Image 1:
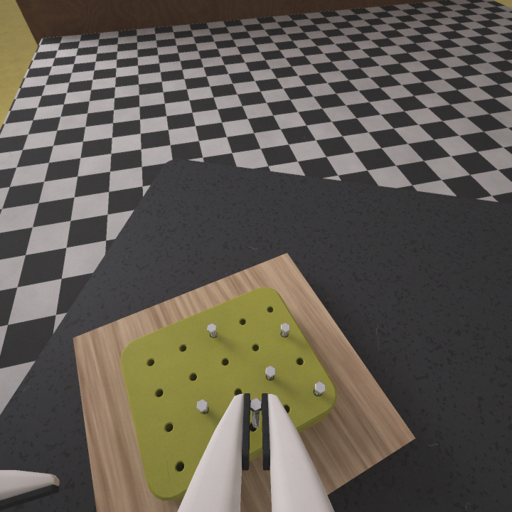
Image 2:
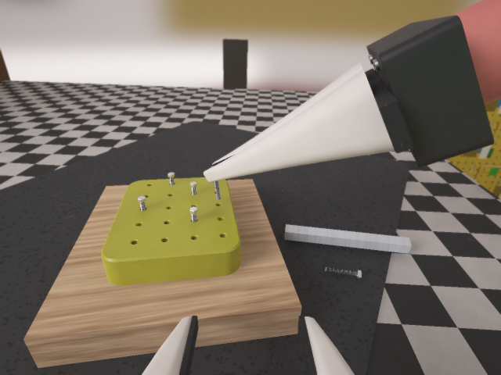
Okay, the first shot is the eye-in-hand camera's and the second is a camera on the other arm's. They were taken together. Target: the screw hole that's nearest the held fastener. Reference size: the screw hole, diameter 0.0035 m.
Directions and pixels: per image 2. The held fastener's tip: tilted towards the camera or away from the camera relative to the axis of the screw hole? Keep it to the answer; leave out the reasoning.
Towards

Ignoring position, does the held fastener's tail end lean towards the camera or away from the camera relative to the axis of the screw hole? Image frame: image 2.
Away

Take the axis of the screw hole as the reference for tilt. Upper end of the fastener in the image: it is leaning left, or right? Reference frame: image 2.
left

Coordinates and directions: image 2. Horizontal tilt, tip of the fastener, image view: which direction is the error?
Right
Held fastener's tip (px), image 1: x=255, y=424
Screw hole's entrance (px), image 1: x=253, y=427
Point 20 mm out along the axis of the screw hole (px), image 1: x=252, y=417
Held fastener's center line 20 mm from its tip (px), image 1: x=255, y=407
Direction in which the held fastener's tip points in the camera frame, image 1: [0.00, 0.71, 0.70]
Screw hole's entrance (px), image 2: x=218, y=204
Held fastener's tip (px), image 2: x=218, y=199
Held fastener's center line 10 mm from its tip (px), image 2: x=216, y=185
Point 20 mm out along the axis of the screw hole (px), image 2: x=218, y=178
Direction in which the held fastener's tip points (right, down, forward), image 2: [0.10, 0.90, 0.43]
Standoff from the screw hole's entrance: 3.5 mm
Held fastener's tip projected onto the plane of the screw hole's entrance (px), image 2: x=218, y=203
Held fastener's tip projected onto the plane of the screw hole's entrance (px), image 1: x=255, y=425

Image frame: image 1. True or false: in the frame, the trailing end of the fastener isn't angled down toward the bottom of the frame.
True

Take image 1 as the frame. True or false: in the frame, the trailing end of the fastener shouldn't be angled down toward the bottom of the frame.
False
